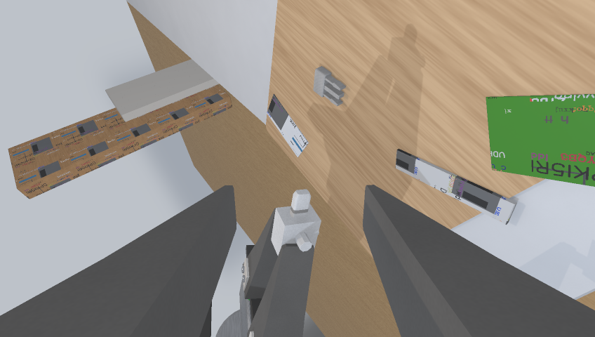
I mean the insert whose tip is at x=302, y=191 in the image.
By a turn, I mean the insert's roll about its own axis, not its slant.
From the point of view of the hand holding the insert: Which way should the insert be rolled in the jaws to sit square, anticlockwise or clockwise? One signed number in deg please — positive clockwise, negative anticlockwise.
-9
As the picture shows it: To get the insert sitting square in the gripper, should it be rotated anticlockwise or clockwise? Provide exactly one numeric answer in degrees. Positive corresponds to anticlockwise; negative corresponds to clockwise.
-9
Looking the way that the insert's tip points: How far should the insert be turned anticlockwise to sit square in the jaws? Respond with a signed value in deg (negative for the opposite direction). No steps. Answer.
9
